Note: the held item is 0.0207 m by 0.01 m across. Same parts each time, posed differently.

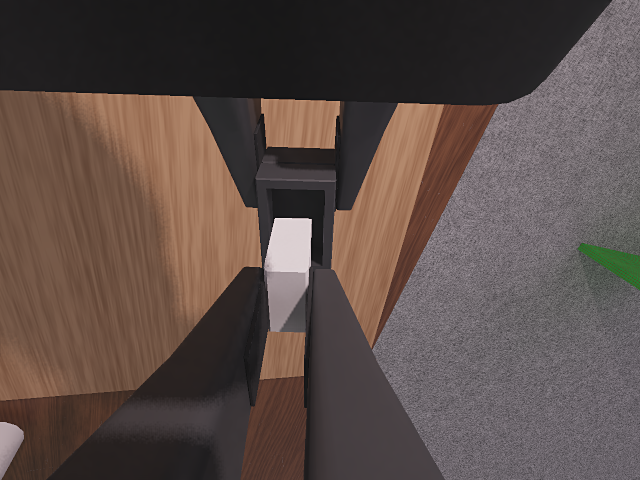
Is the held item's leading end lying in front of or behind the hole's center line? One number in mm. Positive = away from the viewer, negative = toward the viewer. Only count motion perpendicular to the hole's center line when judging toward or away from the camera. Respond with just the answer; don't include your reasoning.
0
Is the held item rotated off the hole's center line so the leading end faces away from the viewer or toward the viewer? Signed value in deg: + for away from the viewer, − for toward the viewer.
0.0
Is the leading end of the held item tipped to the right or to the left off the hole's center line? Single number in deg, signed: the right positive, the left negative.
0.0
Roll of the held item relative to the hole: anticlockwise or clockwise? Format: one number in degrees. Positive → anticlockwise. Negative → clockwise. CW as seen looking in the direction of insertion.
0.0
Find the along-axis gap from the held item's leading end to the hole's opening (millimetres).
10

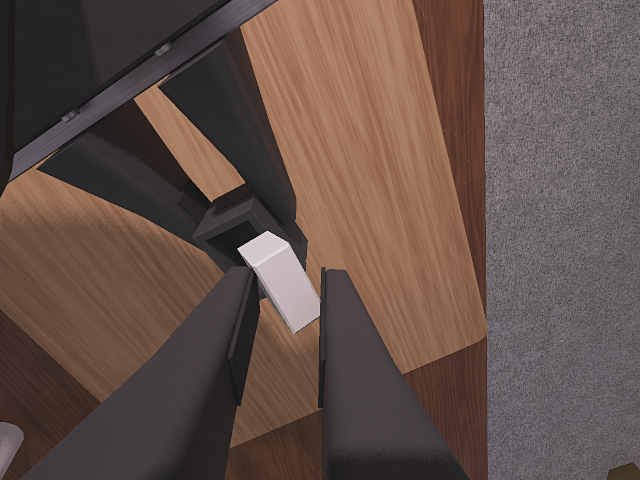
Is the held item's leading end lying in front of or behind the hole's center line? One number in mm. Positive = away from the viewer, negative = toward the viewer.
-10
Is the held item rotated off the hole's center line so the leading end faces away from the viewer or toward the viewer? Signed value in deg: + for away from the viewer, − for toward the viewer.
29.1
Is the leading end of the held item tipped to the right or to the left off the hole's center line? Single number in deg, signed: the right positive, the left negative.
-14.3
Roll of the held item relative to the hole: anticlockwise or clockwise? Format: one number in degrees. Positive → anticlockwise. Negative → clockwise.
-4.8
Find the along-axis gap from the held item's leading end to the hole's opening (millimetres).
14

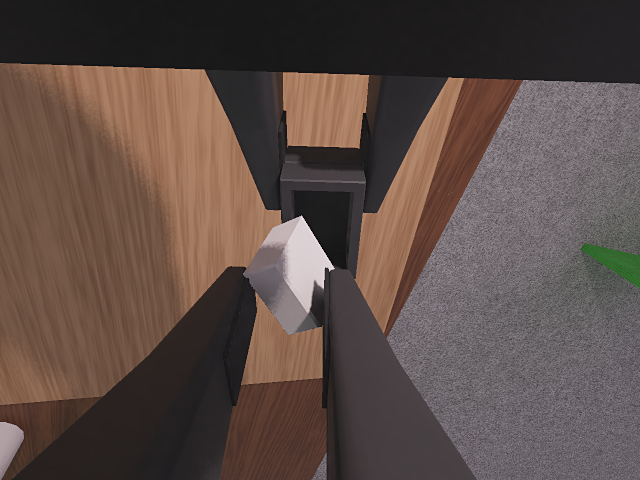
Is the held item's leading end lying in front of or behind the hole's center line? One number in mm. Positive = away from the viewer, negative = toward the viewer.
3
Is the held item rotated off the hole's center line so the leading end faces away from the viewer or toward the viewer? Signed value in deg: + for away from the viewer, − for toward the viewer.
0.6
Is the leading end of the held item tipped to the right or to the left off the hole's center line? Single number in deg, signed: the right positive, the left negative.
11.5
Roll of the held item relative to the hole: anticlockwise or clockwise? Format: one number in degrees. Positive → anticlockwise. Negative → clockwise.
31.3
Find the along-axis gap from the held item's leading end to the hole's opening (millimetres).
4
